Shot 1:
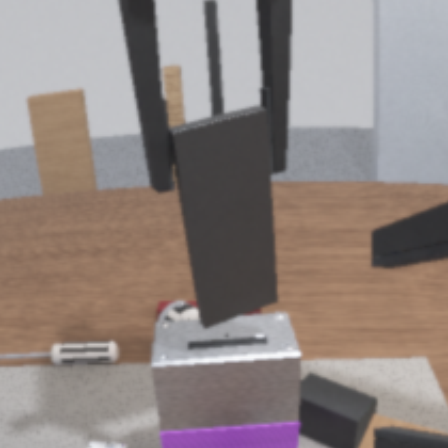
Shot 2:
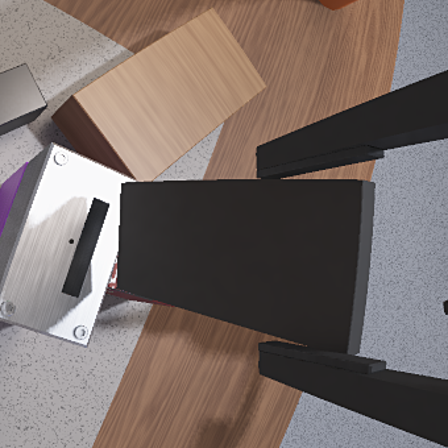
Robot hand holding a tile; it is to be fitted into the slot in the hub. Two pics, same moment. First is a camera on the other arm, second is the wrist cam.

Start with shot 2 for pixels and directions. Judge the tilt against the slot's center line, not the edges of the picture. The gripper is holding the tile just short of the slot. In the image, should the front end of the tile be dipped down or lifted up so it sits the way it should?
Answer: down
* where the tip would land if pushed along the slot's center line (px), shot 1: [240, 348]
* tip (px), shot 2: [125, 235]
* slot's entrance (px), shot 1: [227, 342]
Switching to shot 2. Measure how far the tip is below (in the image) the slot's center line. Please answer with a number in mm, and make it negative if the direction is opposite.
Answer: -2.6
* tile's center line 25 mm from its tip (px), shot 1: [235, 269]
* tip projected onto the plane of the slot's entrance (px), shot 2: [104, 238]
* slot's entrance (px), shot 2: [86, 247]
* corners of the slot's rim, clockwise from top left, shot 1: [187, 341], [266, 335], [268, 343], [187, 349]
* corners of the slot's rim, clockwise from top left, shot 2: [93, 197], [110, 204], [78, 298], [61, 292]
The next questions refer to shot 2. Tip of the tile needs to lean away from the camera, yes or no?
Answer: Yes
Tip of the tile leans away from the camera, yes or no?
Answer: No
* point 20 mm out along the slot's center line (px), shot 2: [104, 245]
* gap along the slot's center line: 20.5 mm
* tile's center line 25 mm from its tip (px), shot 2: [166, 241]
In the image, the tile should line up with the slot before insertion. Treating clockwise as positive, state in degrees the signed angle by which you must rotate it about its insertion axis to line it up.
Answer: +20°
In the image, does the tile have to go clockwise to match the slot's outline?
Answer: Yes.
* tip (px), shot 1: [239, 312]
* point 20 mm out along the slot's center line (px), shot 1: [226, 307]
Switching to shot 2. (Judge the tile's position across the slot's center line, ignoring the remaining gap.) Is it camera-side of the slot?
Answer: No.
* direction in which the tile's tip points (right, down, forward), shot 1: [0.13, 0.71, 0.69]
